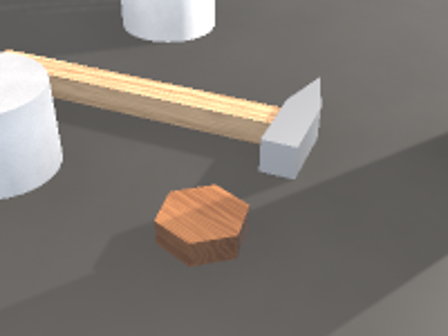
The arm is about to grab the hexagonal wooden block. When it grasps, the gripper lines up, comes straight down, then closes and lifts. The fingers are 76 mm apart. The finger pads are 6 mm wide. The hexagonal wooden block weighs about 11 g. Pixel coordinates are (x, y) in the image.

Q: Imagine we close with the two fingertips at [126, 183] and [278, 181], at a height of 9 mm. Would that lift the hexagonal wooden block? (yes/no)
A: no
